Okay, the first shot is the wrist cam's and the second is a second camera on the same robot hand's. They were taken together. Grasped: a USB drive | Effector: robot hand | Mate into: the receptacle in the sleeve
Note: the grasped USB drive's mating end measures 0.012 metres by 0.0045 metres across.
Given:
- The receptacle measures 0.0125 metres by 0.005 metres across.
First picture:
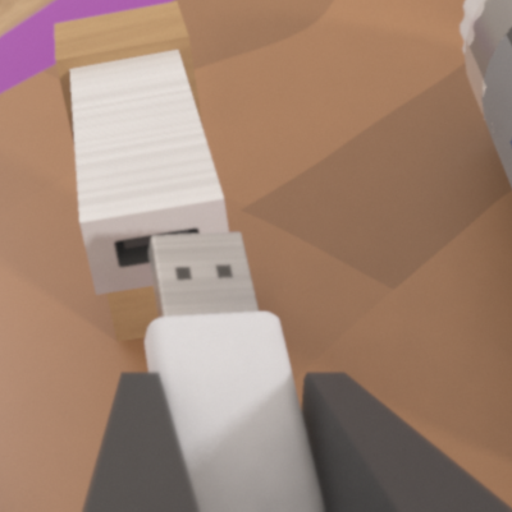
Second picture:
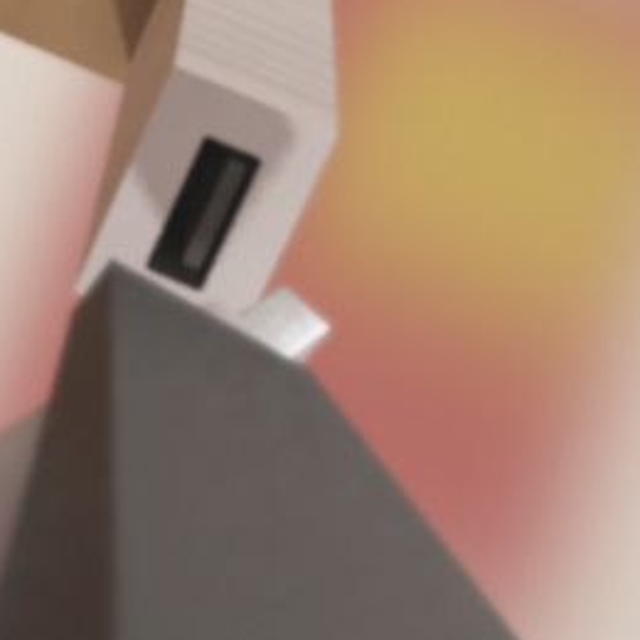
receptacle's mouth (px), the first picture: [158, 247]
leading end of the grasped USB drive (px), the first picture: [194, 241]
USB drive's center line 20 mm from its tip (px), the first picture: [222, 390]
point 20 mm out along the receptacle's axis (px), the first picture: [176, 346]
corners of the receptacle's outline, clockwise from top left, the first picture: [113, 241], [198, 227], [203, 254], [119, 268]
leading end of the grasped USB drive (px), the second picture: [261, 362]
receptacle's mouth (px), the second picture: [202, 214]
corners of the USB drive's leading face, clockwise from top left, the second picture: [284, 282], [331, 327], [238, 441], [193, 396]
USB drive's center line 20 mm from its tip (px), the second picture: [137, 454]
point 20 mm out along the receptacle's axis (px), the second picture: [187, 347]
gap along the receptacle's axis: 9 mm
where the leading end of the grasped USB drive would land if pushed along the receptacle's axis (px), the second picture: [263, 303]
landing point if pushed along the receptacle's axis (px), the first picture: [184, 202]
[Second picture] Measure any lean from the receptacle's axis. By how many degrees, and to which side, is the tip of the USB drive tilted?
23° to the right
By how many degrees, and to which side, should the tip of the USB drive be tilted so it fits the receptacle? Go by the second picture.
23° to the left
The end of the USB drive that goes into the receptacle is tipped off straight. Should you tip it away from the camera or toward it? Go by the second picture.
toward
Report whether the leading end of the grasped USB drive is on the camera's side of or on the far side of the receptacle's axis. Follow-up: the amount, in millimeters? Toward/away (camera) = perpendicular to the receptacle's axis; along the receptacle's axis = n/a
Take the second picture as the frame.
7 mm to the far side
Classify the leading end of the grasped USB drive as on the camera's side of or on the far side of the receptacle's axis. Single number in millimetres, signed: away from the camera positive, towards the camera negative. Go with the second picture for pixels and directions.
7
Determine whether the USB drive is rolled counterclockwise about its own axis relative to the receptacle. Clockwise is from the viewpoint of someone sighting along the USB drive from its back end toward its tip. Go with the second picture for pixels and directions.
no
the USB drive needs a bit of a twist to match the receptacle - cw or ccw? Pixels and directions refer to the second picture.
ccw
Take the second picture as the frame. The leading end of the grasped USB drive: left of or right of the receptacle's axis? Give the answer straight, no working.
right
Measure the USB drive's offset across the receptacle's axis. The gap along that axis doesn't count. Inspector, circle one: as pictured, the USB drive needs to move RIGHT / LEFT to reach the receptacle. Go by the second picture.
Left
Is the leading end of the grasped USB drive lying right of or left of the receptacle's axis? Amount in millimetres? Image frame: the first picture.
5 mm right
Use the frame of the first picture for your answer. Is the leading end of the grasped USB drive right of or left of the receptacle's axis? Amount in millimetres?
5 mm right
